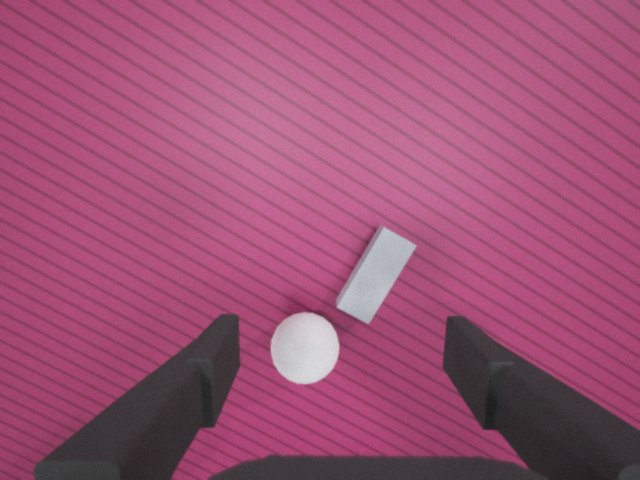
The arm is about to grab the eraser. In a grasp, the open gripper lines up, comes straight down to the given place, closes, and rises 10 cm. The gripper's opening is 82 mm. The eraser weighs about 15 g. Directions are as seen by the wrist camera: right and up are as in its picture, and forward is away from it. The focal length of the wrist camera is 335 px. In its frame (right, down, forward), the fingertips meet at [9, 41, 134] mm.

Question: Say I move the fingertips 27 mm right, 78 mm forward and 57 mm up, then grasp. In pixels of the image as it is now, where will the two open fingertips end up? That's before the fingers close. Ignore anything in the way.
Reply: [311, 213] and [440, 214]

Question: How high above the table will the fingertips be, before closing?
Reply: 5 mm

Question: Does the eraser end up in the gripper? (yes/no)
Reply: no
